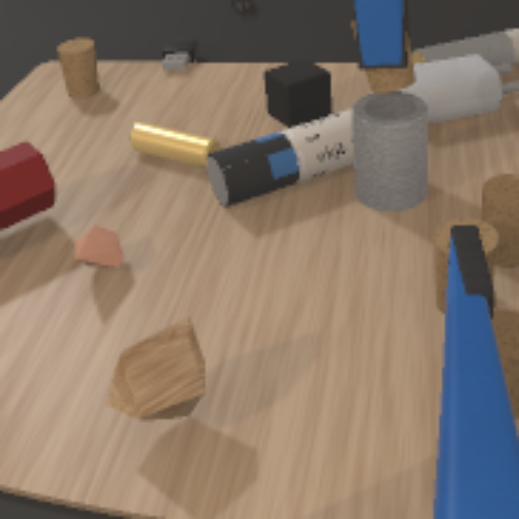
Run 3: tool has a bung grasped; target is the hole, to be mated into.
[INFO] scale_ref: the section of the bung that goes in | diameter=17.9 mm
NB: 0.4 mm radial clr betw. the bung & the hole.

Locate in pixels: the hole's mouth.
(389, 107)
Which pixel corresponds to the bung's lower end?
(393, 84)
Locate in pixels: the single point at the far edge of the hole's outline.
(389, 95)
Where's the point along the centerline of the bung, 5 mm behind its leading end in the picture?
(390, 71)
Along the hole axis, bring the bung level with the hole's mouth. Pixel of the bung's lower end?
(393, 96)
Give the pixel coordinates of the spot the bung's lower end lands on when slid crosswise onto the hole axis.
(389, 95)
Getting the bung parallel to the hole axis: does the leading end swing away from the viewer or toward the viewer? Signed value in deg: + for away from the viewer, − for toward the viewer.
9
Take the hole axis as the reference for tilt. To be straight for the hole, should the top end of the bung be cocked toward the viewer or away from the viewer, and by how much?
Toward the viewer, 9°
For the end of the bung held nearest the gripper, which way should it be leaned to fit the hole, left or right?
right
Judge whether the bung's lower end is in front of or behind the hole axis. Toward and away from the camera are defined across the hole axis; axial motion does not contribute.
behind
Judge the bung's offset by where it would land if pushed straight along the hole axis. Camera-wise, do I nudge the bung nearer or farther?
nearer
